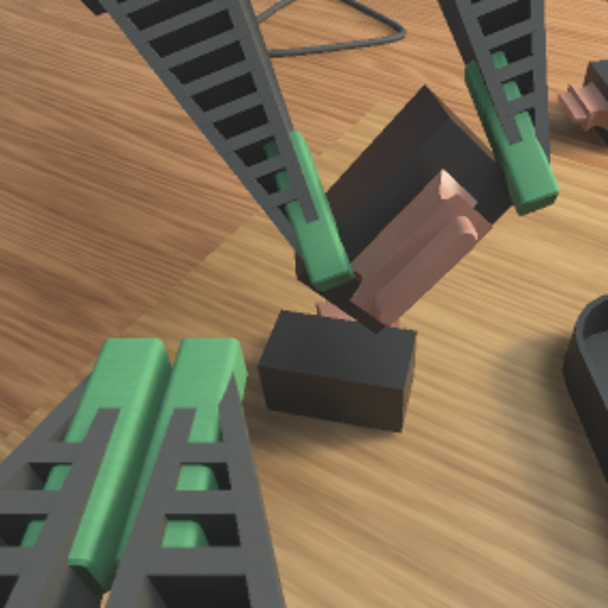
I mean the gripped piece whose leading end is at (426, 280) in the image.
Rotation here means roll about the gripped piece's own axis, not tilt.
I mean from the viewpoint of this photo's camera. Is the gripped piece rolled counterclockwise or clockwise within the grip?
Counterclockwise
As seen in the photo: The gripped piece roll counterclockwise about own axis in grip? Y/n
Yes
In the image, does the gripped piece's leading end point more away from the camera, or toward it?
Toward
